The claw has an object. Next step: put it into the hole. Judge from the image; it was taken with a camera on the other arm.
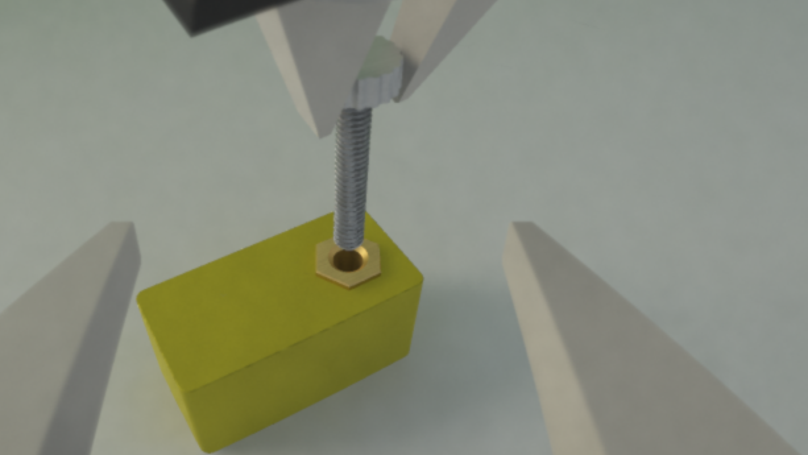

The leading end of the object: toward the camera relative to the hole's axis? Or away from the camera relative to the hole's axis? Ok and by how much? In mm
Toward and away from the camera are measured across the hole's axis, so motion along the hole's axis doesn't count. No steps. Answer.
Toward, 13.3 mm

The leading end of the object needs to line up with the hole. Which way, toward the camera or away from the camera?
Away

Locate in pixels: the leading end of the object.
[348, 239]

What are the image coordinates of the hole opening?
[348, 257]

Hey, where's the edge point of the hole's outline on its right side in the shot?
[363, 258]

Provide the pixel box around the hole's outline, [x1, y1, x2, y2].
[332, 245, 363, 268]

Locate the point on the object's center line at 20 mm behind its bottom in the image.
[351, 182]

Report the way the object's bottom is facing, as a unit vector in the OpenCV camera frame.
[0.00, 0.70, 0.71]

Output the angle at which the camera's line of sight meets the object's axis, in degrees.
43°

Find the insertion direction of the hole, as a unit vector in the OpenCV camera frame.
[0.00, 0.70, 0.71]

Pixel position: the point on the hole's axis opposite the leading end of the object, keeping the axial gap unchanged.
[350, 203]

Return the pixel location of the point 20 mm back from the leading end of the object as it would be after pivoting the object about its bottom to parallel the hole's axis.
[351, 182]

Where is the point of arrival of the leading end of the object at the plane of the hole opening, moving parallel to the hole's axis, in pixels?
[345, 292]
